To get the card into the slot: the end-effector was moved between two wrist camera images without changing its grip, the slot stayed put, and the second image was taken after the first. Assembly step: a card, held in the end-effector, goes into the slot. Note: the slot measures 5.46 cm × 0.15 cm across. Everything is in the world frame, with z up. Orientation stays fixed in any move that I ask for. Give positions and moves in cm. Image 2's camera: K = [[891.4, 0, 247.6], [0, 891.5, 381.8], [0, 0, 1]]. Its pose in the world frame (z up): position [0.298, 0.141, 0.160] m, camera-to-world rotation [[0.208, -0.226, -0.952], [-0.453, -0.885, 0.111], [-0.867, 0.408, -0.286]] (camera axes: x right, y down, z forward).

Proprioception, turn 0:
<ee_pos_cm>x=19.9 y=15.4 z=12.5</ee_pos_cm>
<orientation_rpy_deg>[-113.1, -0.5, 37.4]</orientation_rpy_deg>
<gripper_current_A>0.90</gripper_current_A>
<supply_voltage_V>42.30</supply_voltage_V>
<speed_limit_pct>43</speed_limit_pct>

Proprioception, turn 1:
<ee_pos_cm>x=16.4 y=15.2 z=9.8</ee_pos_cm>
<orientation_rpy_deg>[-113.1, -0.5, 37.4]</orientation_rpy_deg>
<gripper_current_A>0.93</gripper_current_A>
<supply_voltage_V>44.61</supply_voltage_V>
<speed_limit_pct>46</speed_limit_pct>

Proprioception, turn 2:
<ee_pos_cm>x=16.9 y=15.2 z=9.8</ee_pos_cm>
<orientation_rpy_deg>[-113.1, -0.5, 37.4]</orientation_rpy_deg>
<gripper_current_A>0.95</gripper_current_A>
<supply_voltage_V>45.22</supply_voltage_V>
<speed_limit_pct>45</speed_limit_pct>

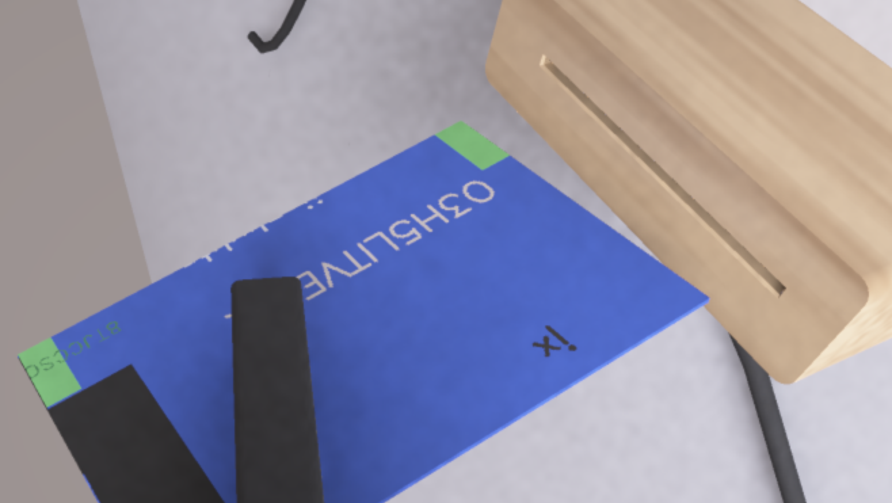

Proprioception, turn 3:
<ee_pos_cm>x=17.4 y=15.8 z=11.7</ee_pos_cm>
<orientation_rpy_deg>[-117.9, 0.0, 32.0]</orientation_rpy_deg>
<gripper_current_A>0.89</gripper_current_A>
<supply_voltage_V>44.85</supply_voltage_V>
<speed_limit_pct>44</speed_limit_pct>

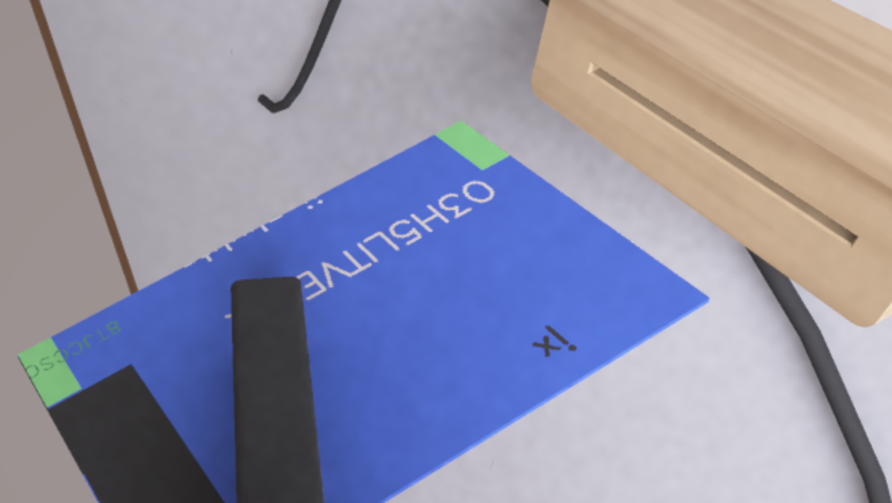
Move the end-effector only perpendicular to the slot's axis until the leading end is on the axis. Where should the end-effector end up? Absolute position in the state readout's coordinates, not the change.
x=17.4 y=15.7 z=11.7
